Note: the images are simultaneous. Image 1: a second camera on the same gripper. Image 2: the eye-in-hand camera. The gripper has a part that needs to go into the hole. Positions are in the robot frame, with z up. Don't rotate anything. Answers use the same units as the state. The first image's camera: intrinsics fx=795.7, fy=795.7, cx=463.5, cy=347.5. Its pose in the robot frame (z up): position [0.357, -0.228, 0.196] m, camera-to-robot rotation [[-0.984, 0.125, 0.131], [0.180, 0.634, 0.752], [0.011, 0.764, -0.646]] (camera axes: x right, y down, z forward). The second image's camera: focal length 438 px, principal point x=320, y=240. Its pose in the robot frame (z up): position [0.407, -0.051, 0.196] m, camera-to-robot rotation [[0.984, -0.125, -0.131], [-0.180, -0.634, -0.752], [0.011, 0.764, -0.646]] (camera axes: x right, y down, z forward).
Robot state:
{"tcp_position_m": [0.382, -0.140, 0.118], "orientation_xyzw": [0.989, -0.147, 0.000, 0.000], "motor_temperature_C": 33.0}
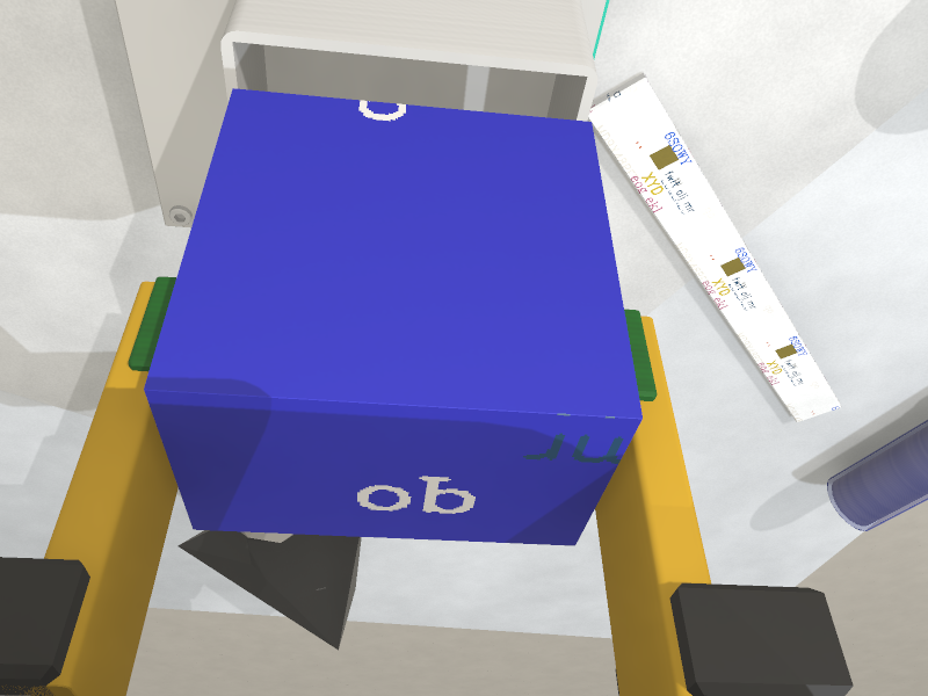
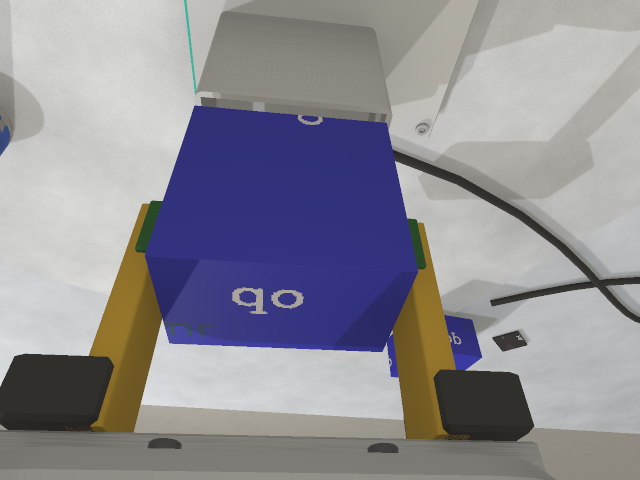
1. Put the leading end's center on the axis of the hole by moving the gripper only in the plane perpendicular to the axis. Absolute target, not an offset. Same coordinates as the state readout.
[0.382, -0.142, 0.118]
